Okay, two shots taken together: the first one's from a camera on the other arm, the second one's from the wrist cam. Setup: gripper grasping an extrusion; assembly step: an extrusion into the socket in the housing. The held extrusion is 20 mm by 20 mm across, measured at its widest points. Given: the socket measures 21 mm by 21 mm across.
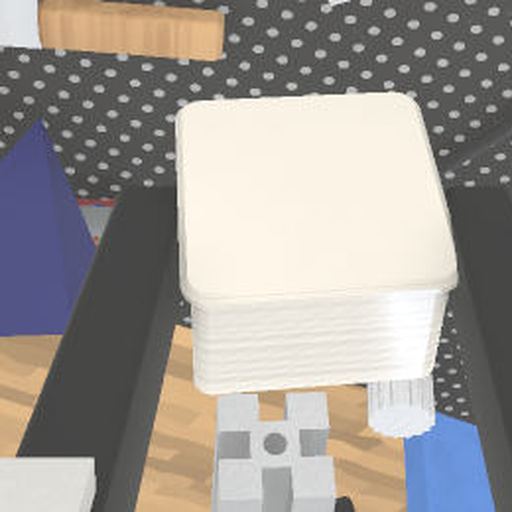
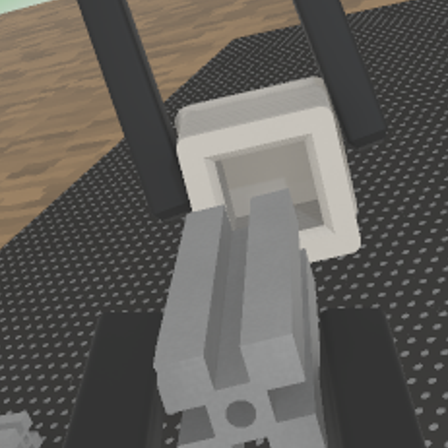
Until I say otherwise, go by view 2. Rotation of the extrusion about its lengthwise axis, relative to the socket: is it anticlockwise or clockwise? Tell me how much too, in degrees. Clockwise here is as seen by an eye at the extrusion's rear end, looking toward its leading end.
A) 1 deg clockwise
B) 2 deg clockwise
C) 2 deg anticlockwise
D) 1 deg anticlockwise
C
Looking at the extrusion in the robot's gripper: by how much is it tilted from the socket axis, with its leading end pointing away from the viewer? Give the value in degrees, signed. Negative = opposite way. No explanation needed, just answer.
0
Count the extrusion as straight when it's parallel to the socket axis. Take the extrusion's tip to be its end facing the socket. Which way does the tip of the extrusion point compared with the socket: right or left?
Right
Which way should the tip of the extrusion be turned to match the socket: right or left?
Left
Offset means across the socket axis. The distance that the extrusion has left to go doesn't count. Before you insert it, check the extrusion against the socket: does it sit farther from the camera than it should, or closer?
Closer
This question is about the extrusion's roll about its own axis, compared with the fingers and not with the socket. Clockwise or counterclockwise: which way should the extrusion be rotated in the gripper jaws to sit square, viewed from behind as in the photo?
Clockwise
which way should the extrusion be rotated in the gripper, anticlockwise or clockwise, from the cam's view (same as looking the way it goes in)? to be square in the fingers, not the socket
clockwise
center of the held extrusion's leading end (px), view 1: [275, 443]
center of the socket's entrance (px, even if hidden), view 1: [303, 285]
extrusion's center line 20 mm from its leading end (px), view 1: [268, 502]
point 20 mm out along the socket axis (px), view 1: [298, 360]
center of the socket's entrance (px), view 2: [270, 196]
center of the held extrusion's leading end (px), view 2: [251, 248]
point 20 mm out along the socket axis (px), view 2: [272, 228]
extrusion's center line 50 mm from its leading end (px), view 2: [243, 378]
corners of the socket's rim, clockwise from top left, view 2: [214, 163], [305, 142], [324, 228], [235, 248]
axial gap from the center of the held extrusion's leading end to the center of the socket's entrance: 38.6 mm
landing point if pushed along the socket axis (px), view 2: [249, 183]
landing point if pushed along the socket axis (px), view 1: [281, 308]
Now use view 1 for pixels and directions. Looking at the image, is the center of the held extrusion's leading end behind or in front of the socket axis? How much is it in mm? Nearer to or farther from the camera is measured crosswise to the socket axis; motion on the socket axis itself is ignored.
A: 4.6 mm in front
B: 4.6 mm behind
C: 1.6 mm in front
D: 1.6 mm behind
A
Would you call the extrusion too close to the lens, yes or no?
Yes
